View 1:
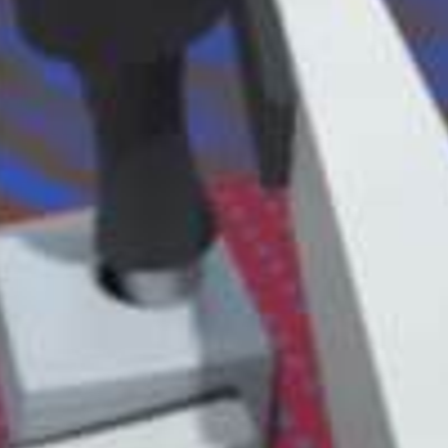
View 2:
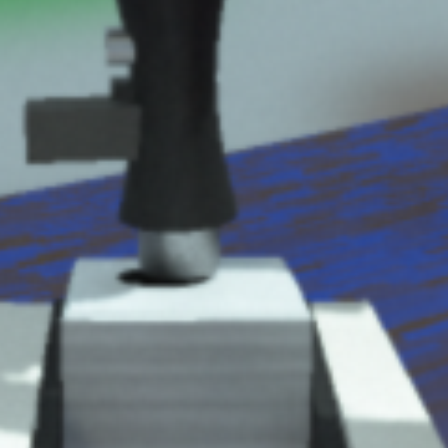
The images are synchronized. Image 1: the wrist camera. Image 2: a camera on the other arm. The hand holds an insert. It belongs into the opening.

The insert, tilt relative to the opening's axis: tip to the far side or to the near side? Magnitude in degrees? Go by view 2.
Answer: 7.5° to the far side

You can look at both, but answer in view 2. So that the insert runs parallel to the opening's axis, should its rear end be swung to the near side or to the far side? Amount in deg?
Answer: 7.5° to the far side

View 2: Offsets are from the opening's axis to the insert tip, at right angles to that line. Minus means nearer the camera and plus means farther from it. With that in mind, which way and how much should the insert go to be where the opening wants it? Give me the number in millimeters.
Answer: -1.5 mm

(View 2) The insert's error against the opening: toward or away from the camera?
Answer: Away

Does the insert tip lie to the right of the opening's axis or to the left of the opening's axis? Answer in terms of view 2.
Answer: right

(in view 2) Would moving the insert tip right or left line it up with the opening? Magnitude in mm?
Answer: 1.7 mm left
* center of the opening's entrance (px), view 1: (144, 275)
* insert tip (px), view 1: (162, 278)
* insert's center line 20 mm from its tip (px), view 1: (137, 111)
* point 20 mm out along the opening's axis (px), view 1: (147, 108)
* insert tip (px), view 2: (180, 267)
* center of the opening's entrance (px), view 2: (163, 276)
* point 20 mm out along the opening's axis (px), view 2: (163, 76)
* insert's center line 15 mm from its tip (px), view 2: (175, 122)
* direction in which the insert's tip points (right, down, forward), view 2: [0.04, 0.99, 0.13]
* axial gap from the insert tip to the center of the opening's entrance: 0.7 mm
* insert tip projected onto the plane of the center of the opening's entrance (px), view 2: (180, 273)
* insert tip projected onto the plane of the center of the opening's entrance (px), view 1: (162, 284)
